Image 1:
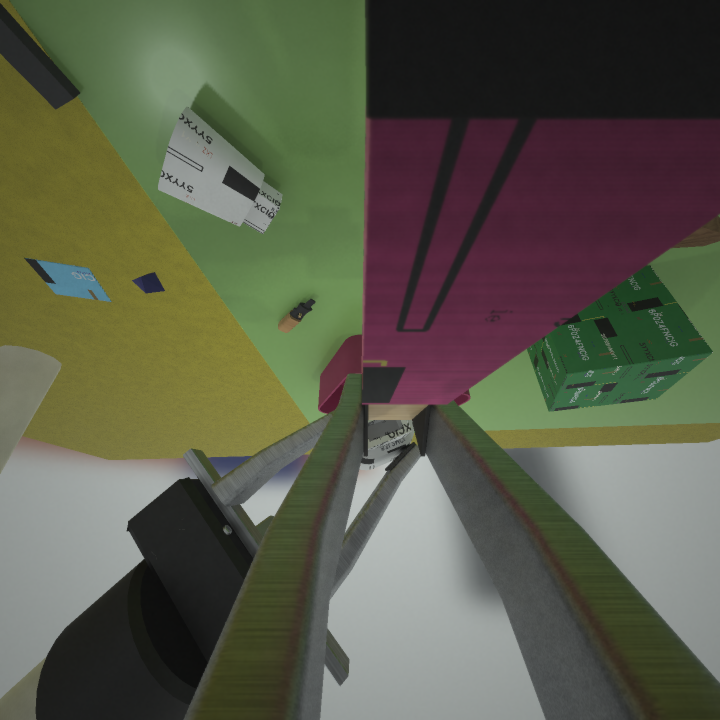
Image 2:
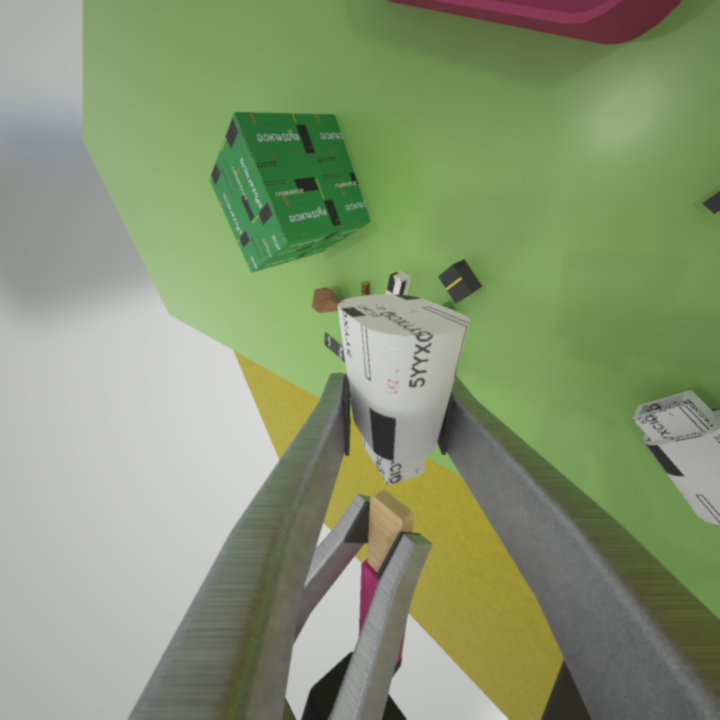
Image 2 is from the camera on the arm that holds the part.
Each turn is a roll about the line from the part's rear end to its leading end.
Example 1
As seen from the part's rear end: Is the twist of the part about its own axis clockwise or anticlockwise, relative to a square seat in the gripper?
Anticlockwise

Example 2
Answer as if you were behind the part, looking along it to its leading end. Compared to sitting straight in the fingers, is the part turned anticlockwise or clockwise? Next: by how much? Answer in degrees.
Anticlockwise, 22°

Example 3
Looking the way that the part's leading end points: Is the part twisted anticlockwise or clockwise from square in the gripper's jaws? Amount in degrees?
Anticlockwise, 22°
